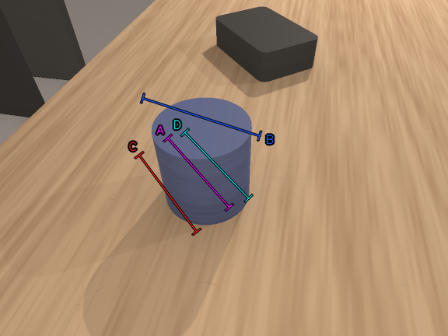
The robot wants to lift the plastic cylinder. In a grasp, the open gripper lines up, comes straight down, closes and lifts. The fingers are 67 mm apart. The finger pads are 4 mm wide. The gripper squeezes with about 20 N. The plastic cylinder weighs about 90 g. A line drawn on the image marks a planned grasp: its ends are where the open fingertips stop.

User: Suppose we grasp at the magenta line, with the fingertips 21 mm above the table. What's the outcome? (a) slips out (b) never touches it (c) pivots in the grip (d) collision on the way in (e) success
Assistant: e
